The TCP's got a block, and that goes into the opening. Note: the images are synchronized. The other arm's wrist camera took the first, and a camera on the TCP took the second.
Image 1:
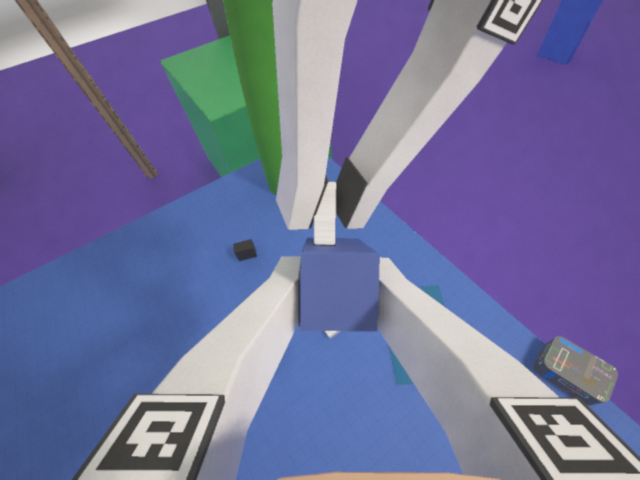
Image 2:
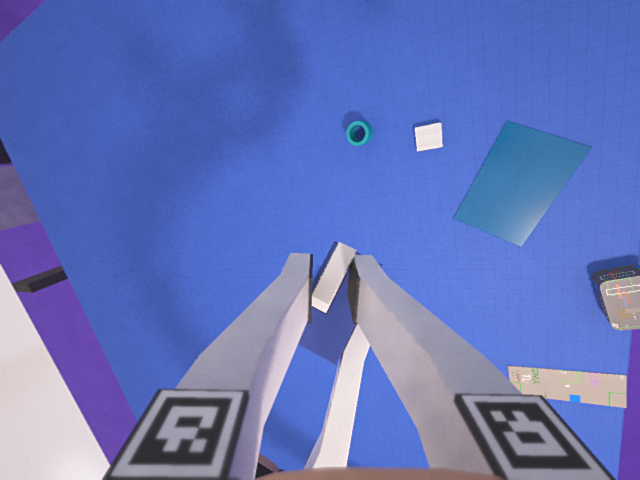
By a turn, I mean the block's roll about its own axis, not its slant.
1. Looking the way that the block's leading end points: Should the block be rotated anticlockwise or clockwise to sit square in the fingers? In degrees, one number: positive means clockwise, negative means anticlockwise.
-26
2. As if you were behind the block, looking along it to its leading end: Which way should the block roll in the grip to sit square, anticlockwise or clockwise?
Anticlockwise
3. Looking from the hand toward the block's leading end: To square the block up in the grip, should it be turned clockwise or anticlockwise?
Anticlockwise
